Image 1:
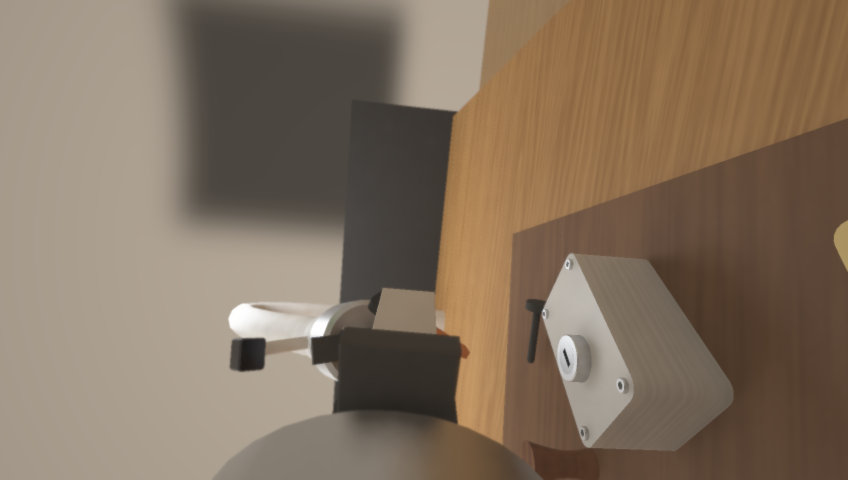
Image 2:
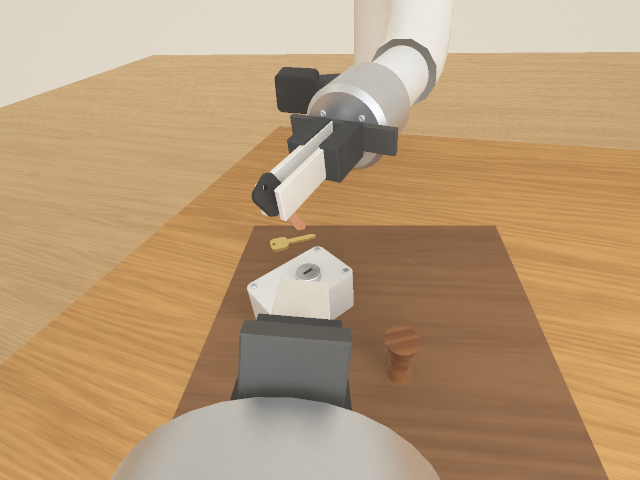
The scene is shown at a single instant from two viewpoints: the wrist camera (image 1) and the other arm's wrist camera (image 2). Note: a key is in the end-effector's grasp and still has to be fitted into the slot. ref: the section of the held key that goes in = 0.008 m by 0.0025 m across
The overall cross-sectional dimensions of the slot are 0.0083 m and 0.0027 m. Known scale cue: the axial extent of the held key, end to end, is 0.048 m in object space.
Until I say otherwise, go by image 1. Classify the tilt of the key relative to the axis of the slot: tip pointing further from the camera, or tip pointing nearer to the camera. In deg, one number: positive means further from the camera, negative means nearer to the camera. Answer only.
-9
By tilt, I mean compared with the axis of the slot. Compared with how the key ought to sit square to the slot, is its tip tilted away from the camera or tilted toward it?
Toward it
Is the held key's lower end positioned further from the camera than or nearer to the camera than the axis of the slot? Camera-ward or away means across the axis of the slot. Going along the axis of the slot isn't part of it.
further
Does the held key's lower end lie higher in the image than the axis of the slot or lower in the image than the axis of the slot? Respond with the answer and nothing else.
lower
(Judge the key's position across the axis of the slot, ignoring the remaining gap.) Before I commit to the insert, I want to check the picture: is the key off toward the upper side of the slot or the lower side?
It's off toward the lower side in the picture.
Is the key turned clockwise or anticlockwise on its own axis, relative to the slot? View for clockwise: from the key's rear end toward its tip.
anticlockwise
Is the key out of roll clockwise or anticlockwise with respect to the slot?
anticlockwise
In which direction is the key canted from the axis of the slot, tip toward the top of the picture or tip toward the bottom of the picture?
down
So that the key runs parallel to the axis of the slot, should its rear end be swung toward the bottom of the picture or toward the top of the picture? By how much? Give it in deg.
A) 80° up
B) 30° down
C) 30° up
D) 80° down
B
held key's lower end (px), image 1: (468, 355)
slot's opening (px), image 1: (566, 357)
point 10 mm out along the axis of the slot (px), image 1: (544, 356)
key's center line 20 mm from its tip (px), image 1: (429, 330)
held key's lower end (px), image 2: (304, 227)
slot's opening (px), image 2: (307, 271)
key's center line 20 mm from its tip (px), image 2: (286, 210)
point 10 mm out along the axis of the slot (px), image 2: (306, 261)
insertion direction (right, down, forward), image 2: [0.08, 0.78, 0.62]
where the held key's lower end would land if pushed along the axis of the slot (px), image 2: (309, 272)
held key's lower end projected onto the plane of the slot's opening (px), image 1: (564, 361)
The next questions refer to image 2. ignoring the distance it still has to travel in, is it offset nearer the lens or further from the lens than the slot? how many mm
nearer the lens, 1.9 mm
